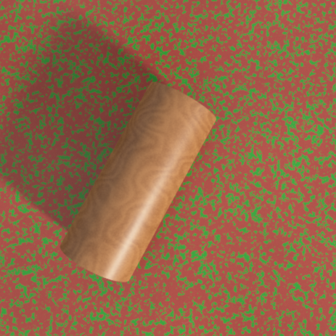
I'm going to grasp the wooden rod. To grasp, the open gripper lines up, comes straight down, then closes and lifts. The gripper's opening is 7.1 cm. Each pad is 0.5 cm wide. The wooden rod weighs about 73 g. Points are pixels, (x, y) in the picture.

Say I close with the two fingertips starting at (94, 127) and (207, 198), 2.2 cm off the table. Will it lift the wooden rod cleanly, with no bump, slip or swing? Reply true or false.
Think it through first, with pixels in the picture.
Way in: clear.
The fingers overlap it by 1.8 cm from their tips.
Width at the pads: 3.9 cm
Once gripped, the pads press on it about 5° from head-on.
Weight: about 73 g
Center of mass: (140, 180), 1.1 cm horizontally from the middle of where it's gripped
The pads can hold that.
Answer: true
